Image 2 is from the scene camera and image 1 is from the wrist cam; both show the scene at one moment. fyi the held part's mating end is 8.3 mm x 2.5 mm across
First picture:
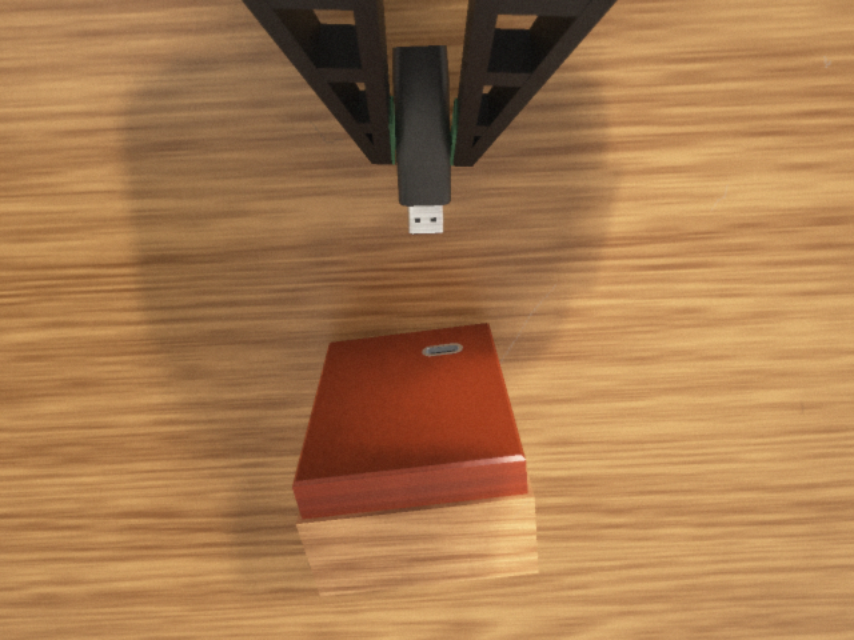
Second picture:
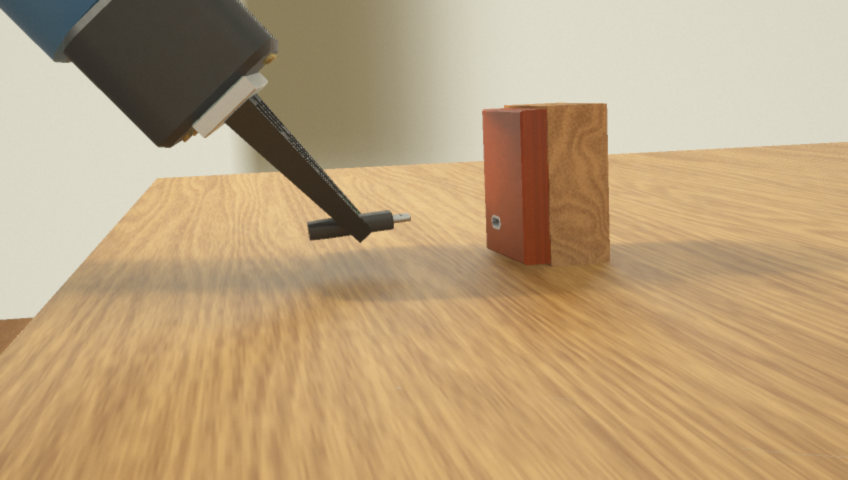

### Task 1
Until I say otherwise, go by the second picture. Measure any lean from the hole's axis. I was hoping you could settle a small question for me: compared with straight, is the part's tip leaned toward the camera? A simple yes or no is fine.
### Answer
Yes

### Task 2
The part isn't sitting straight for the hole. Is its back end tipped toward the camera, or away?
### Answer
Away

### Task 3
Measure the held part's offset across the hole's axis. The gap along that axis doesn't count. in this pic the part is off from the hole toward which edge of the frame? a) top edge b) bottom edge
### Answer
a

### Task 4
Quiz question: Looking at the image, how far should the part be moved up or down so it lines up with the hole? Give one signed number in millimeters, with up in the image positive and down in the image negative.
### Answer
-4.5 mm
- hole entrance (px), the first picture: (442, 349)
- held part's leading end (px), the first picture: (426, 232)
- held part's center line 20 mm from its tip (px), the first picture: (423, 144)
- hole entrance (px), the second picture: (496, 222)
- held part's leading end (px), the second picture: (409, 216)
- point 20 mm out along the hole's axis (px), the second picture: (447, 225)
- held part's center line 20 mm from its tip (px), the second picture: (358, 224)
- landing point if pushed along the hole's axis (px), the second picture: (495, 210)
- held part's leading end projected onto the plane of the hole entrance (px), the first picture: (443, 358)
